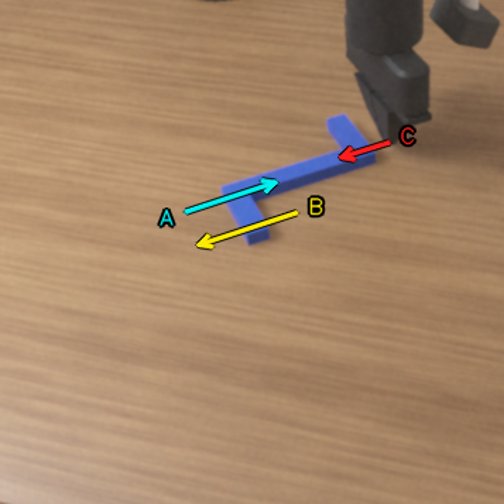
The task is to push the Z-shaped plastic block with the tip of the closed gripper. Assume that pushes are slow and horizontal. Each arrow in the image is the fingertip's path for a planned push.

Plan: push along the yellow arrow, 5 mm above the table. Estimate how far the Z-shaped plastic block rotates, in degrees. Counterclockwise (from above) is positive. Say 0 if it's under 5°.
-15
